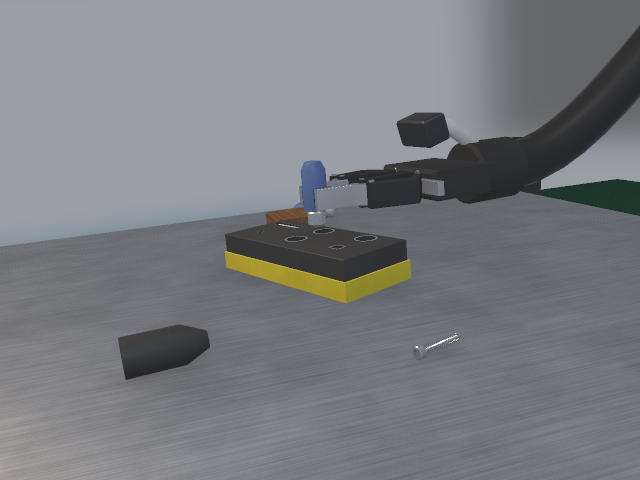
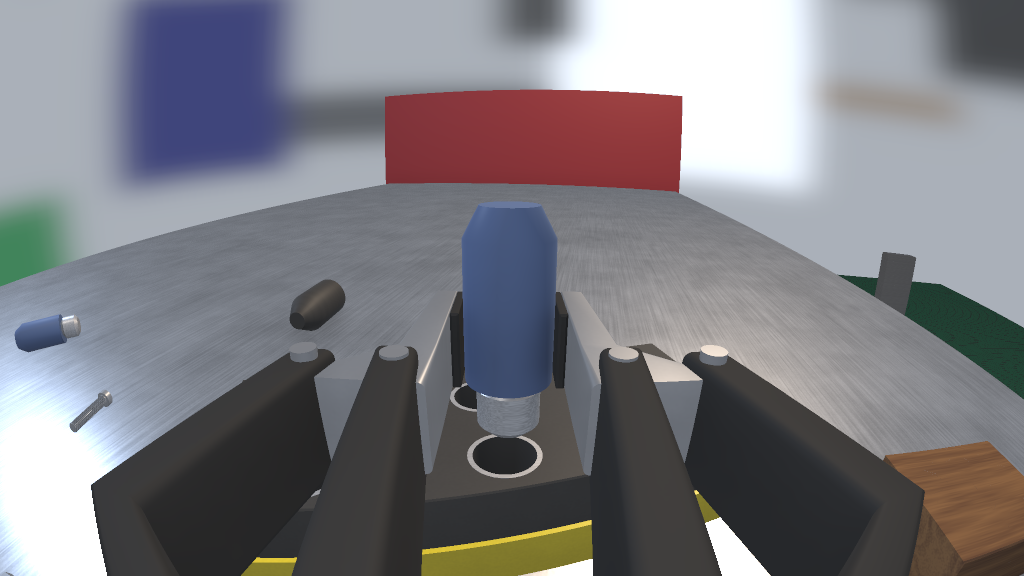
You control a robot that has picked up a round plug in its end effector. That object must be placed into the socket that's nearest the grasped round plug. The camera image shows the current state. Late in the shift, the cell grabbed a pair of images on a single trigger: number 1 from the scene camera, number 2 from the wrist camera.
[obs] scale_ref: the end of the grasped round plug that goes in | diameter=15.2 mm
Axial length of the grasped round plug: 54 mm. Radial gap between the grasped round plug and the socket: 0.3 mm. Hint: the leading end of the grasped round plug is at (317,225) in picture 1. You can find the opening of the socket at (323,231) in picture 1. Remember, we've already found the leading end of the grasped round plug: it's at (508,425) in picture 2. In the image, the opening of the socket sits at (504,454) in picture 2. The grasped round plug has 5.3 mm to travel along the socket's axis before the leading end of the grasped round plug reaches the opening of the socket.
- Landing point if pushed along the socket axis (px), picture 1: (318,232)
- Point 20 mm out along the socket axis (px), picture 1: (321,207)
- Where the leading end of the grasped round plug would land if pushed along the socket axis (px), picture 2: (508,443)
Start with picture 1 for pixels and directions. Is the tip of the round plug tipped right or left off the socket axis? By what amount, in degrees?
0°
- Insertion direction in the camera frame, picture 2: [-0.01, 0.96, 0.29]
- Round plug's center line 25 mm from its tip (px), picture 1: (315,196)
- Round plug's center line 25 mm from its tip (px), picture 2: (508,333)
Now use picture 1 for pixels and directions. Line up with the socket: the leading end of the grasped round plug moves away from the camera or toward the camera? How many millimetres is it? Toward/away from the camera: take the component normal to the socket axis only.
Away, 1.4 mm
